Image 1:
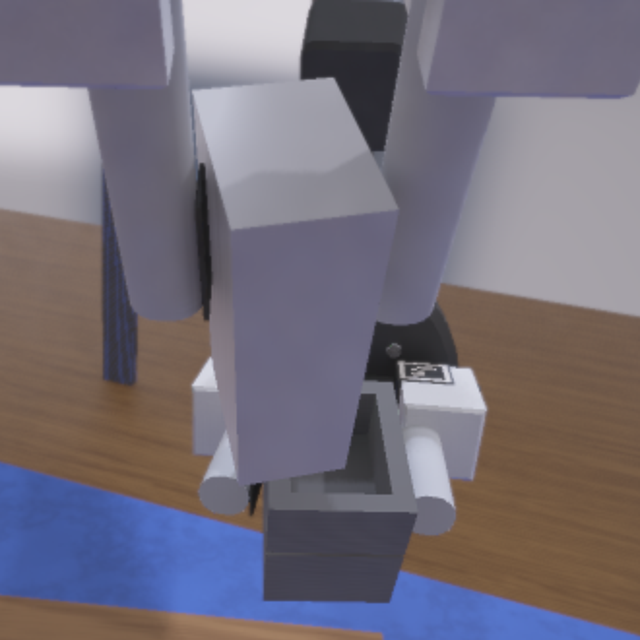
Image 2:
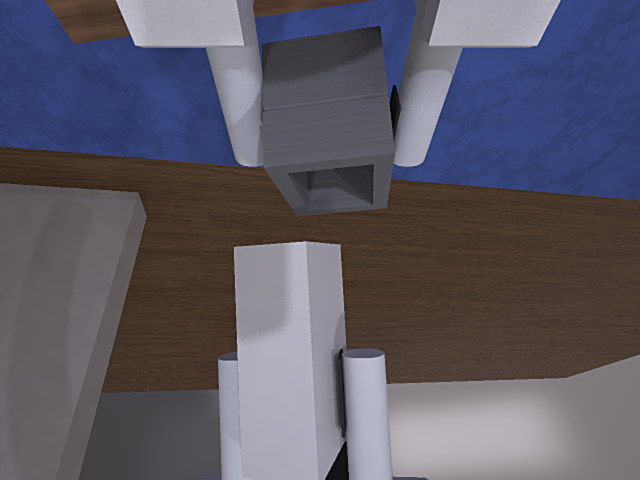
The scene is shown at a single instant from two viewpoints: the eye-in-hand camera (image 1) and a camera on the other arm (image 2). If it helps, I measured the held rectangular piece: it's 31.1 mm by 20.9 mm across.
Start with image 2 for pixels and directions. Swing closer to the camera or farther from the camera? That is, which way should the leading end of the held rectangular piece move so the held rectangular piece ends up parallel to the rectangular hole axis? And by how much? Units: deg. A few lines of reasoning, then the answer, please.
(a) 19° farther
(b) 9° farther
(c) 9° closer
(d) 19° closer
If it were straight, the held rectangular piece would be seen about 78° from end-on
It's seen about 87° from end-on
Its tail end leans 87 - 78 = 9° farther from the camera, so its leading end points closer to the camera
Final answer: b

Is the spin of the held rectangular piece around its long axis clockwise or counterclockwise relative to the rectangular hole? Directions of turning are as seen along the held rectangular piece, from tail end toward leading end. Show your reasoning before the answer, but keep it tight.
Across its leading end, its midline runs from (261, 247) to (325, 243)
Matched to the rectangular hole, that would run from (258, 247) to (327, 243)
So it's rolled about 12° counterclockwise
Final answer: Counterclockwise

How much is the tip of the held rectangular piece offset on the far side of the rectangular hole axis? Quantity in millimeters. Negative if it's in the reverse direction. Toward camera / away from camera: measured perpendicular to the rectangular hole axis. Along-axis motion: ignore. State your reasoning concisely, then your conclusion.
Image 2: leading end at (292, 245), rectangular hole at (335, 191)
Image 1: leading end at (275, 413), rectangular hole at (336, 439)
Let g be the gap along the axis, d the offset away from image 2's camera, and s the offset to the right in image 2
s ≈ -13.5 mm
In image 2 it looks 15.2 mm out along the axis: 0.93 g + 0.35 d + 0.02 s = 15.2
In image 1 it looks 3.4 mm out along the axis: 0.71 g - 0.7 d + 0.03 s = 3.4
Solving: g = 13.5 mm, d = 8.3 mm
Final answer: 8.3

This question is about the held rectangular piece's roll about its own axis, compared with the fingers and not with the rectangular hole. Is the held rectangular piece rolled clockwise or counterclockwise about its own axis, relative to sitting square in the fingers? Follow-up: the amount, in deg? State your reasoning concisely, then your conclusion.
Across its leading end, its midline runs from (261, 247) to (325, 243)
Square in the fingers, that would run from (258, 247) to (327, 243)
So it's rolled about 12° counterclockwise
Final answer: Counterclockwise, 12°
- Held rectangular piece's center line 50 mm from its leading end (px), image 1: (285, 203)
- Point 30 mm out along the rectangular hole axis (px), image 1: (353, 331)
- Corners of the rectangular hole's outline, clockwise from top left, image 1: (287, 391), (375, 394), (392, 494), (290, 492)
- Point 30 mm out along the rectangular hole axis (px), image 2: (342, 296)
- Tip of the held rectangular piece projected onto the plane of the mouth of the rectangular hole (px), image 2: (291, 203)
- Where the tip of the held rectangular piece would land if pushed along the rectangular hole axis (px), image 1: (272, 458)
